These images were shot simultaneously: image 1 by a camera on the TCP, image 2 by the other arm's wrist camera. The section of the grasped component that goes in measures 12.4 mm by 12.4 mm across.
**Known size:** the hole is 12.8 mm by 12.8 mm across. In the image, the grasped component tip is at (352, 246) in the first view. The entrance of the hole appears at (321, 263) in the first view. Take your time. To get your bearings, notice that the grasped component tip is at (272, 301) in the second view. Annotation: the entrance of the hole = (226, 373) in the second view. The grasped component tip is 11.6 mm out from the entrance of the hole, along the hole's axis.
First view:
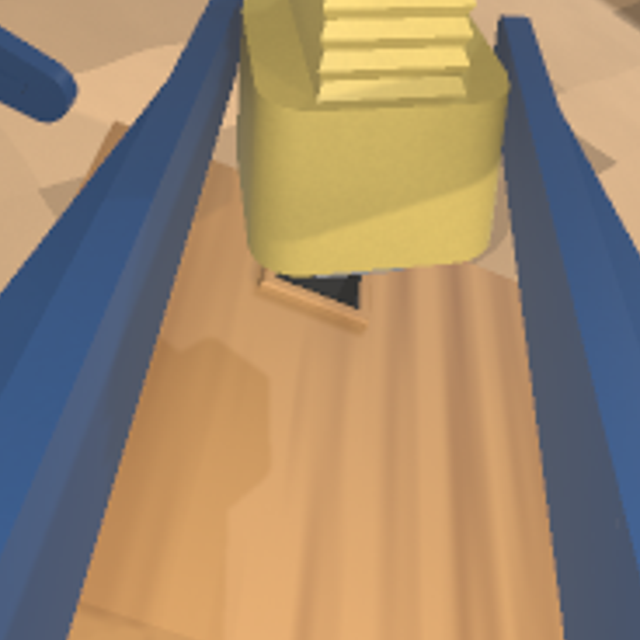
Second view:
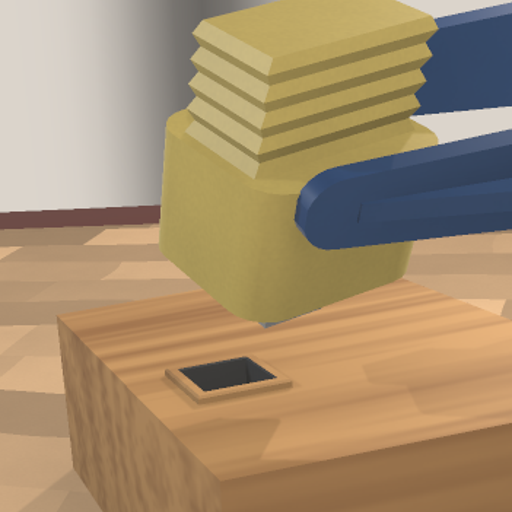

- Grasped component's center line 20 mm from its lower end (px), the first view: (362, 122)
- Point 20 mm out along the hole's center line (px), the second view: (220, 264)
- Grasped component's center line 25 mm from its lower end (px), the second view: (291, 173)
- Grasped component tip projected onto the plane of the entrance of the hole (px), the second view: (274, 363)
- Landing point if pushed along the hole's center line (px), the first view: (318, 307)
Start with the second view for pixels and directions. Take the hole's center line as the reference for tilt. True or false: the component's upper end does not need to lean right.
true
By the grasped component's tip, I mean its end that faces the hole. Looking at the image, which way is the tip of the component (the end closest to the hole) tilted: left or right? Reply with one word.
left
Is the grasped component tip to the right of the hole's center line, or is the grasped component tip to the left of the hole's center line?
Right
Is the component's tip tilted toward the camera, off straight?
No.
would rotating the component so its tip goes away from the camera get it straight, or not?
no
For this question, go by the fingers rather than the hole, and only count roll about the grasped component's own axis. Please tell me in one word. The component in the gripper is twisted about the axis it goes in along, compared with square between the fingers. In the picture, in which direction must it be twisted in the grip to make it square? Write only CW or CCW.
CW
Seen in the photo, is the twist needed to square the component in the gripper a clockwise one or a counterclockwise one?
It's a clockwise twist.
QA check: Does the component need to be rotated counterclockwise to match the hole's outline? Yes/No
No
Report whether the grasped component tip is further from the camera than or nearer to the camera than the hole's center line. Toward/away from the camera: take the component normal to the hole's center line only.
Further
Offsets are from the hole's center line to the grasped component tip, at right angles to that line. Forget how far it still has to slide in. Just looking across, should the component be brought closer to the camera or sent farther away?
closer
